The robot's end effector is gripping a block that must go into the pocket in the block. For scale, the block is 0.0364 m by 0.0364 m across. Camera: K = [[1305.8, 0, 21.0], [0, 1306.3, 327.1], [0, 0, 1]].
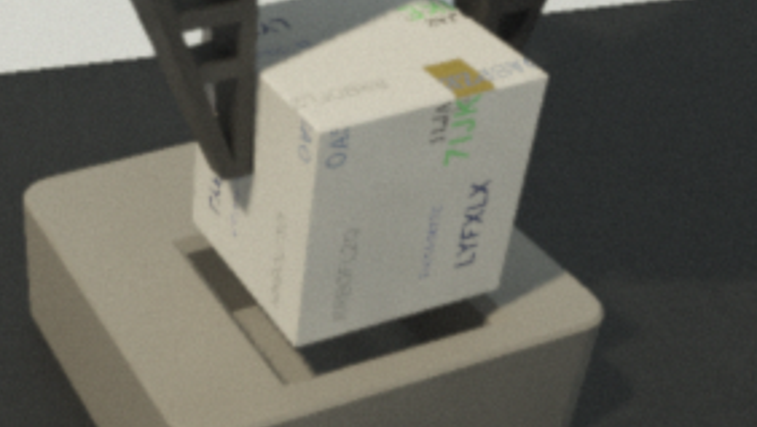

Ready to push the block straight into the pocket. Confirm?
Yes. It's lined up and straight, so guide it straight in.

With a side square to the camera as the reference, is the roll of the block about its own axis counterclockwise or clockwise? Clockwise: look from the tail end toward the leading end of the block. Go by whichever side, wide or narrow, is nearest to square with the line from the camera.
counterclockwise
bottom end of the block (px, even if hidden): (338, 255)
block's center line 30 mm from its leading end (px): (359, 99)
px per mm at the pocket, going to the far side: 3.6
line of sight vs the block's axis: 53°
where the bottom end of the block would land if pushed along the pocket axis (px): (335, 278)
